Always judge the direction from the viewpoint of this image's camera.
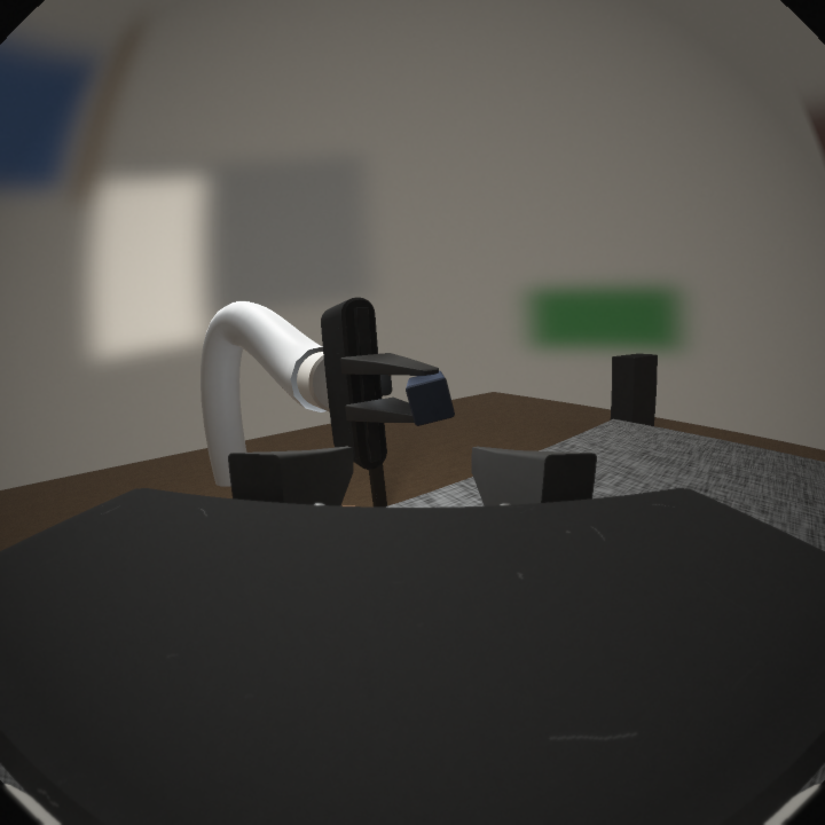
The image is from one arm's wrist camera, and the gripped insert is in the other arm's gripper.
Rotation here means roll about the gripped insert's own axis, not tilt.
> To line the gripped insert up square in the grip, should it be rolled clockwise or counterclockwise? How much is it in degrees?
clockwise, 11°

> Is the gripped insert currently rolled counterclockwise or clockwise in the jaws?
counterclockwise
